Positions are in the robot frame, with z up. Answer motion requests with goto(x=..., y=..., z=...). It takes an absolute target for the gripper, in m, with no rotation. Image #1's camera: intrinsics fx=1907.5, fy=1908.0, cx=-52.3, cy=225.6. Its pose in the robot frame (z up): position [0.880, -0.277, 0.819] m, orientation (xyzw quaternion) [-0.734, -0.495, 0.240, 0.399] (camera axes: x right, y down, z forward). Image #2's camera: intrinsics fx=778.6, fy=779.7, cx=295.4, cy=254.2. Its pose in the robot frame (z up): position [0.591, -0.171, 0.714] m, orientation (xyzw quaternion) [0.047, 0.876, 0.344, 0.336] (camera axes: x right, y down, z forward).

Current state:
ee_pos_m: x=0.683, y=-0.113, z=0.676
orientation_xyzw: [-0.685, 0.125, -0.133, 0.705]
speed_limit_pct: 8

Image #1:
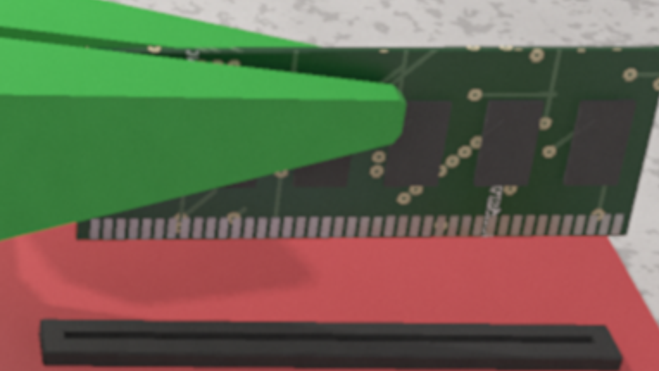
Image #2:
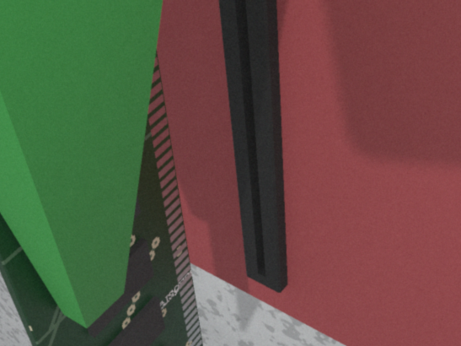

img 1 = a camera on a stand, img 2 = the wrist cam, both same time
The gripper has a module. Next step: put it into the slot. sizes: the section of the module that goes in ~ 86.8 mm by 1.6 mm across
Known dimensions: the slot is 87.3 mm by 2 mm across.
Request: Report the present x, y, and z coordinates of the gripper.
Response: x=0.683, y=-0.113, z=0.676
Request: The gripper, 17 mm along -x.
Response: goto(x=0.666, y=-0.113, z=0.676)
